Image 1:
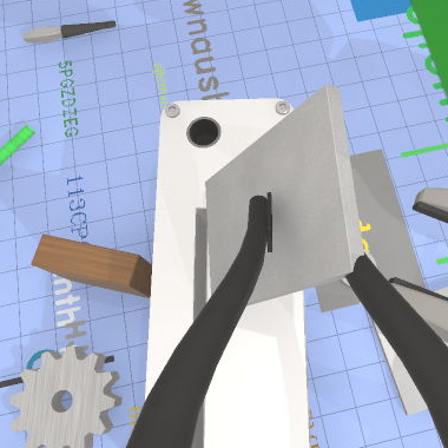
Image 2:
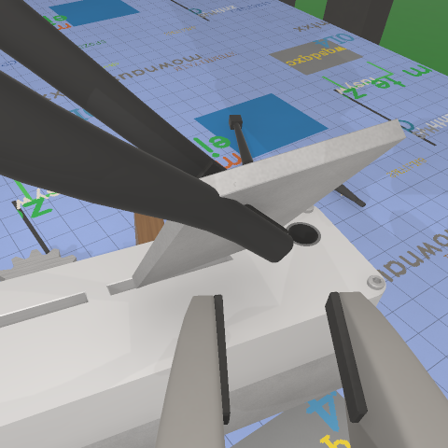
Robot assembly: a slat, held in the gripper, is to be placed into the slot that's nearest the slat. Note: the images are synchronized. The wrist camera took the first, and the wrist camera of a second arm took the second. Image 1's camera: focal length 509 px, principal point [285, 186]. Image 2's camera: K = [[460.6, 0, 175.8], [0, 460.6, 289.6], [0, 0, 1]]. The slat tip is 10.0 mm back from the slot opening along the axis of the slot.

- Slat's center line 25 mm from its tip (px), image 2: [217, 241]
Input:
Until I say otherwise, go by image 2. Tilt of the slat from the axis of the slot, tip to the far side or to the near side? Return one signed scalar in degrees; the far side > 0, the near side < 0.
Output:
29
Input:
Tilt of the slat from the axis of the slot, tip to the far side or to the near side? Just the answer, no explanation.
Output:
Far side
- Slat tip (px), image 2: [197, 260]
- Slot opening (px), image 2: [172, 271]
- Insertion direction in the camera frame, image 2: [-0.02, 0.65, 0.76]
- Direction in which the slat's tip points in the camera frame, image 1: [-0.53, 0.32, 0.79]
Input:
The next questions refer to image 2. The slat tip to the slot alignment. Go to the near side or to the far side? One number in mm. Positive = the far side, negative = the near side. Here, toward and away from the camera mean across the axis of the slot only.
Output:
2.7
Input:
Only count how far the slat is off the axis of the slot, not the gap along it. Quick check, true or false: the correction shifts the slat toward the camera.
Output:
False
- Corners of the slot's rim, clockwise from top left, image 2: [107, 285], [227, 250], [233, 259], [111, 294]
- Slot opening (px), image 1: [200, 269]
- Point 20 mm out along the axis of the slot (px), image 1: [192, 260]
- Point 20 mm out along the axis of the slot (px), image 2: [172, 235]
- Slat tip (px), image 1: [213, 245]
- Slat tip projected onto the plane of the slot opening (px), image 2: [196, 277]
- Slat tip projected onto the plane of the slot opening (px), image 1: [216, 250]
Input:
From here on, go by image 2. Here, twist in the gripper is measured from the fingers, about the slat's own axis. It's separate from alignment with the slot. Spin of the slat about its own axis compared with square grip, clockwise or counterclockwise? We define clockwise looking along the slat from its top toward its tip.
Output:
Counterclockwise
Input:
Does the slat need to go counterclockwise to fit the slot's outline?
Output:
No
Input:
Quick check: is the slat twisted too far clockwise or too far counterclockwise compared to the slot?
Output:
counterclockwise
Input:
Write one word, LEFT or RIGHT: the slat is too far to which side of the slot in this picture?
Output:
RIGHT
